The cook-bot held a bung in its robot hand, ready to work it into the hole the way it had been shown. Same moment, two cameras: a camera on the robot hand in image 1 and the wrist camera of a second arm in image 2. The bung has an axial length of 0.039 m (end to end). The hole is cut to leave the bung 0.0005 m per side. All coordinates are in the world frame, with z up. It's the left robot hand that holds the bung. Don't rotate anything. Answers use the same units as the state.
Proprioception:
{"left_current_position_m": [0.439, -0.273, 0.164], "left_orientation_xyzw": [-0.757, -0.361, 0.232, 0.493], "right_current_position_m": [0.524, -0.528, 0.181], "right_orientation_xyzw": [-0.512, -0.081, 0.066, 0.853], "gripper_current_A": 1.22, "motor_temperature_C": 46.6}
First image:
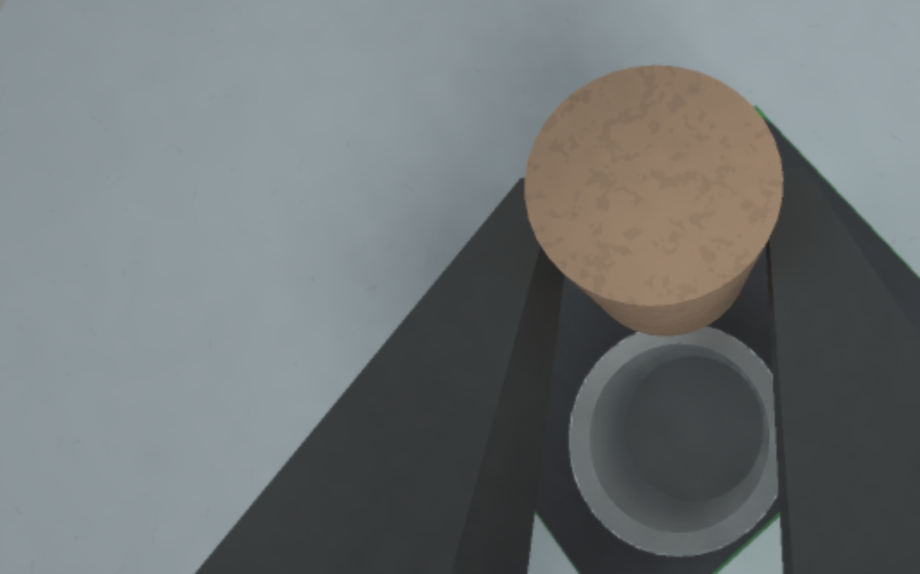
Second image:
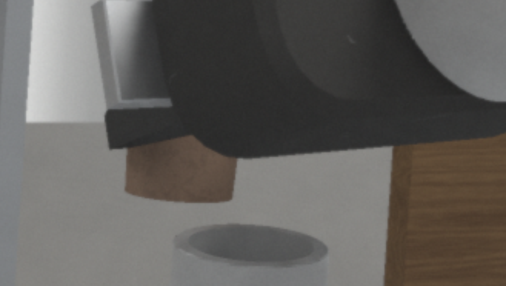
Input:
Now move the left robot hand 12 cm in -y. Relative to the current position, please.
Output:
[0.000, -0.120, 0.000]
